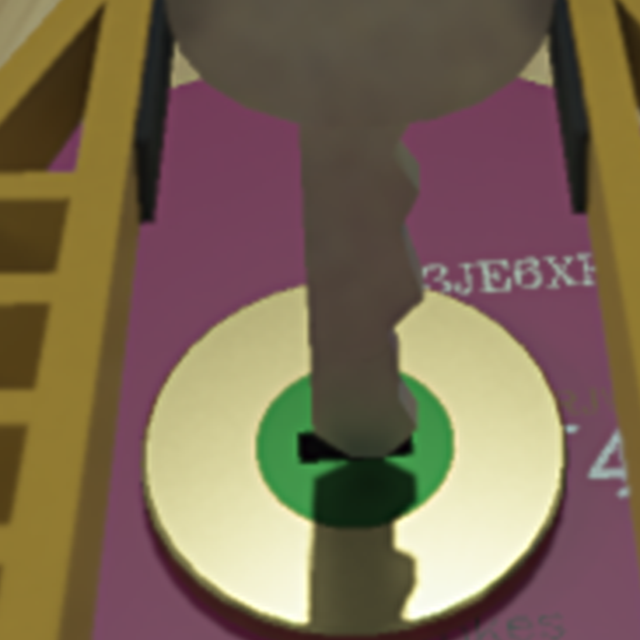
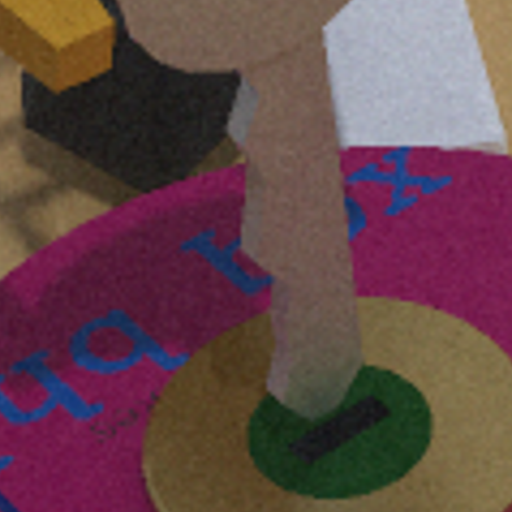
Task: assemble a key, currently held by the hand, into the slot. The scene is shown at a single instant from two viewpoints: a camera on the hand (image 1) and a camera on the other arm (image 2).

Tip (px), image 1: [368, 443]
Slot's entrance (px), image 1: [355, 444]
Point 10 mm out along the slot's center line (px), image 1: [353, 352]
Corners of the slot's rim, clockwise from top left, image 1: [296, 432], [411, 423], [414, 456], [298, 465]
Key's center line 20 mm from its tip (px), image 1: [365, 249]
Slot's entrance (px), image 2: [339, 430]
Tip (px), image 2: [316, 405]
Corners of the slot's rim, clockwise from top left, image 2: [285, 446], [371, 394], [393, 413], [307, 466]
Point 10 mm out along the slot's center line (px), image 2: [326, 328]
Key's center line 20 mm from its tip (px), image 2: [287, 192]
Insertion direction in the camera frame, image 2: [0.03, 0.72, 0.70]
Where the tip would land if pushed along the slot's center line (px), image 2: [319, 425]
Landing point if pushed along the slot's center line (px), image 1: [369, 460]
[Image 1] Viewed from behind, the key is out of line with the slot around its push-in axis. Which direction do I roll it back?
Counterclockwise
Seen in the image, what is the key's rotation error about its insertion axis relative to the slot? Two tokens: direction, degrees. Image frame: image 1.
clockwise 3
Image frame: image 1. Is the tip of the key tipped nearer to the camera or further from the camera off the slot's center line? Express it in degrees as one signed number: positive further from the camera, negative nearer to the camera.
0
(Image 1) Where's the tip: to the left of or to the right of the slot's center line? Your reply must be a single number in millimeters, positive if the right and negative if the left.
0.9
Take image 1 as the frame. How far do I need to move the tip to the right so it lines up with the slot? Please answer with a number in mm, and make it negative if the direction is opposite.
-0.9
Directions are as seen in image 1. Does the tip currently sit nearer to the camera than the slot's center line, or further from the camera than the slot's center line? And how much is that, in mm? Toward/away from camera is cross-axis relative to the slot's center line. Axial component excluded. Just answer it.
Nearer, 1.3 mm
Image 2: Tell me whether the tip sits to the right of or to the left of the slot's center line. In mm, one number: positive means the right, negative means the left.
-1.4
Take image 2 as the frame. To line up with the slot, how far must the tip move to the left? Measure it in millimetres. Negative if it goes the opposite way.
-1.4
